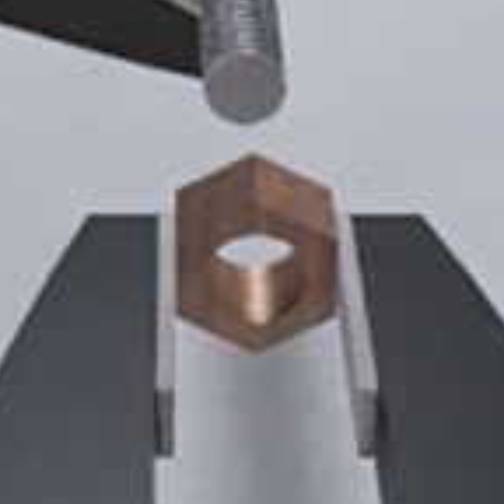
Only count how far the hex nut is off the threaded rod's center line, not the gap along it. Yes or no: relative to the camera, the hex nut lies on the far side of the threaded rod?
Yes
